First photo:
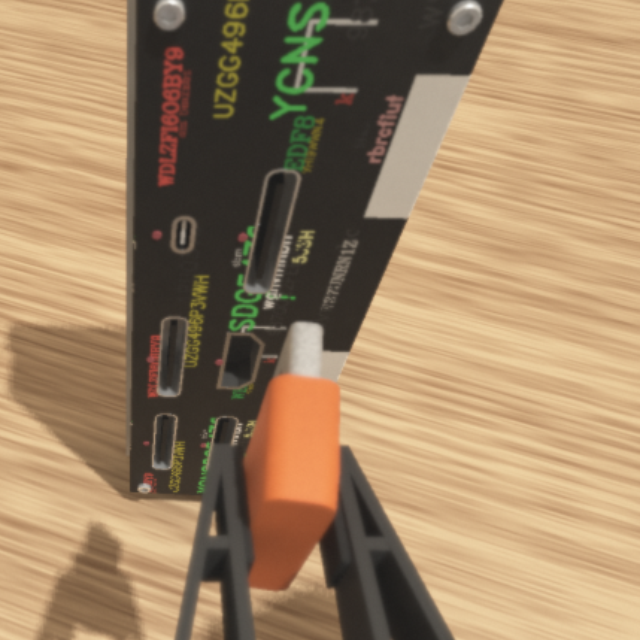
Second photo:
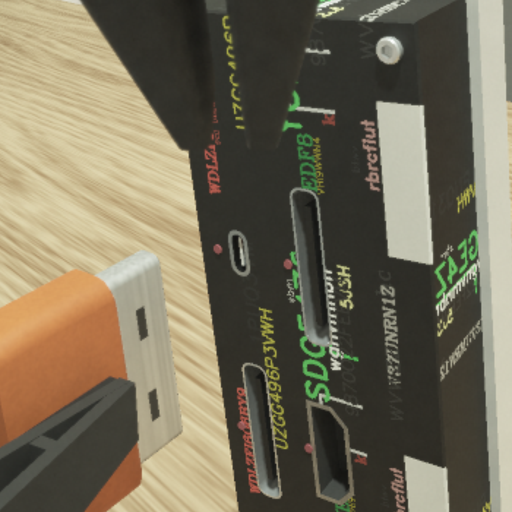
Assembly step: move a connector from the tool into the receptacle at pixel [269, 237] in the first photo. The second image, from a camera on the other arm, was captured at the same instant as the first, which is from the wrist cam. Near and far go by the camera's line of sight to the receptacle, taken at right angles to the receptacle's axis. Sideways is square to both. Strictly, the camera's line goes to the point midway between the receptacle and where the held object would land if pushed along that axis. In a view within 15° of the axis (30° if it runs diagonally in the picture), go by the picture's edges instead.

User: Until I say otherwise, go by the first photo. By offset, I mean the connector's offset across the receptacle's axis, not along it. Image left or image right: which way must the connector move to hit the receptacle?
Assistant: Image left
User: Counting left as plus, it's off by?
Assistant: -1 mm
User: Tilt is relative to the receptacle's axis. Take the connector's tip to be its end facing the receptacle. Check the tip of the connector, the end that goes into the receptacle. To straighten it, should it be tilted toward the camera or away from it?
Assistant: Toward the camera
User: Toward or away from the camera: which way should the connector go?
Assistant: Away from the camera
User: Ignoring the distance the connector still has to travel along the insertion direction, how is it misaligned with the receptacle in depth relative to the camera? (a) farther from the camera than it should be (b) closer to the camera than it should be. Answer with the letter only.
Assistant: b
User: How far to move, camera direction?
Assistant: 8 mm away from the camera.
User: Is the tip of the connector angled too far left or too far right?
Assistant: Too far right
